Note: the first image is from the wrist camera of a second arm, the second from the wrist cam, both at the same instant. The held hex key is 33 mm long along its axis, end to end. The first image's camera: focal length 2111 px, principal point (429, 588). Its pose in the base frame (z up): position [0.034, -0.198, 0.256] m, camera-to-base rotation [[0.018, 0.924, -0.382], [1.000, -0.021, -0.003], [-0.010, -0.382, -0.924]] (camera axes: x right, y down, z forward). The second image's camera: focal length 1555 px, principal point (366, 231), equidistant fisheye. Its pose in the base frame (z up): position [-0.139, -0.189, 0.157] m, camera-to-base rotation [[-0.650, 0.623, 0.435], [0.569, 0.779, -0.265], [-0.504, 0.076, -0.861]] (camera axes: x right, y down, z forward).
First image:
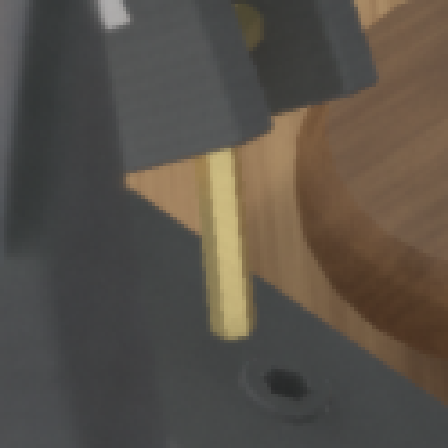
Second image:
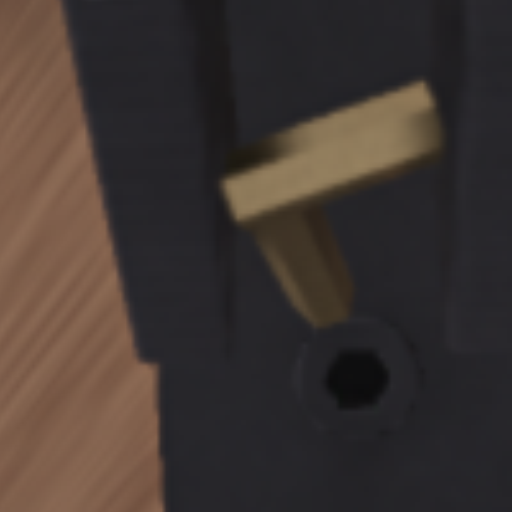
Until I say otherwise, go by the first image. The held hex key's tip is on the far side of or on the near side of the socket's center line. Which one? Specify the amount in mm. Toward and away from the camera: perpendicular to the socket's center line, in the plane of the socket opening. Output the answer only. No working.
Far side, 1 mm

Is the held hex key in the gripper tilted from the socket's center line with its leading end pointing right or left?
Right

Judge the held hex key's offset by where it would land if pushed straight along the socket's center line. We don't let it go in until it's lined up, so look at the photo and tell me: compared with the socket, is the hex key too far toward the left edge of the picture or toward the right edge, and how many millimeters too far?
Toward the left edge, 7 mm

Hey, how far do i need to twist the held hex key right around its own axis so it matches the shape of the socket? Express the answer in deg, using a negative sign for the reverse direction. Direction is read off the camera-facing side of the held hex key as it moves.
-18

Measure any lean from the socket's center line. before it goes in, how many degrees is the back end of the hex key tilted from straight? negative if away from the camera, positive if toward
-6°

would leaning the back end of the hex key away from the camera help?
no

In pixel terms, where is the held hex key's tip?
(233, 330)

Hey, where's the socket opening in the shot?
(287, 382)

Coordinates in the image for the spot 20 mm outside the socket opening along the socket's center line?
(335, 236)

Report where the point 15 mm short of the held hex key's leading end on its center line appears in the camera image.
(221, 204)

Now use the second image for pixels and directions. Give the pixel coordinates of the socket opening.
(357, 379)

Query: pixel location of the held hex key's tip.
(325, 299)

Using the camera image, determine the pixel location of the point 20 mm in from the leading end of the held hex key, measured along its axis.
(291, 229)

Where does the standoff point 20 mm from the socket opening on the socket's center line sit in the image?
(352, 427)

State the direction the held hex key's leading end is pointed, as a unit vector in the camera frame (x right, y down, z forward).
[0.09, 0.27, 0.96]

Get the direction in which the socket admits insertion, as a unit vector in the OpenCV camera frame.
[0.01, -0.07, 1.00]

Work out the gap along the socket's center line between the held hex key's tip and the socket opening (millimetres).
4 mm

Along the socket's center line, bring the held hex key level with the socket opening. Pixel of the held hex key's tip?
(327, 294)

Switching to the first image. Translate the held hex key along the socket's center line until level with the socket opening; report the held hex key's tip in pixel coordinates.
(226, 355)
